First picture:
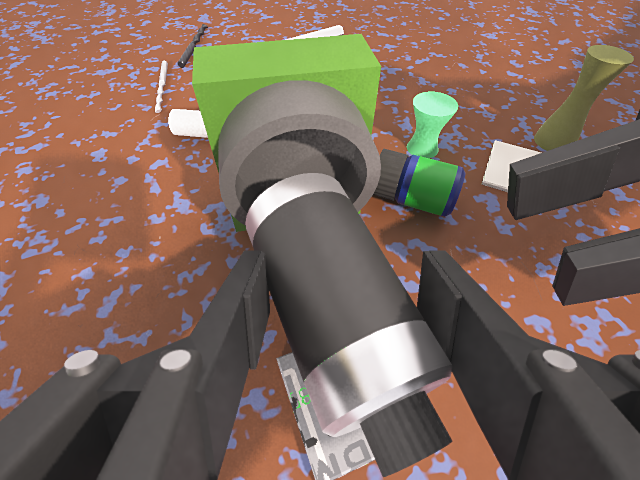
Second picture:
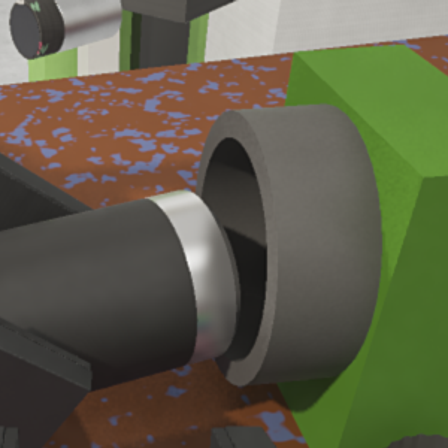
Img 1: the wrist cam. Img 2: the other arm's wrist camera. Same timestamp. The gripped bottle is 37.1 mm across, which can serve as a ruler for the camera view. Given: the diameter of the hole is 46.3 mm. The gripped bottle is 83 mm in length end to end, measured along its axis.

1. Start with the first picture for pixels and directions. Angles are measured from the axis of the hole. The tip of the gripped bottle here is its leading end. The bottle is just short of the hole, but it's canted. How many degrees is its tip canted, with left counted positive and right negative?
+11.5°
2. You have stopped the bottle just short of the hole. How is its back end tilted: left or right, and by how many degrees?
Right, 11.5°
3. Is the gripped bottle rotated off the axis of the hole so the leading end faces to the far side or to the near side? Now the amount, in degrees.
4.1 deg to the near side
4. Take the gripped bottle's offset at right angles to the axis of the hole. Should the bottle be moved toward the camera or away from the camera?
toward the camera
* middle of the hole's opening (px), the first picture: [302, 186]
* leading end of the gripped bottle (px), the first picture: [294, 209]
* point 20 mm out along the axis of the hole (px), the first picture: [313, 229]
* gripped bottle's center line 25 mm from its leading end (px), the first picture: [322, 264]
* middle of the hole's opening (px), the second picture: [228, 252]
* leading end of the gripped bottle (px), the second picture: [203, 273]
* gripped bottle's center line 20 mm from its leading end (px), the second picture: [118, 294]
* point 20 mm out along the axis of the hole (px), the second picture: [134, 260]
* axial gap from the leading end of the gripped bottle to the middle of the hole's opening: 3.6 mm
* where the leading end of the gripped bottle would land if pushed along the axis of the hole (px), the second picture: [219, 272]
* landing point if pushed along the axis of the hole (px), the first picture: [293, 201]
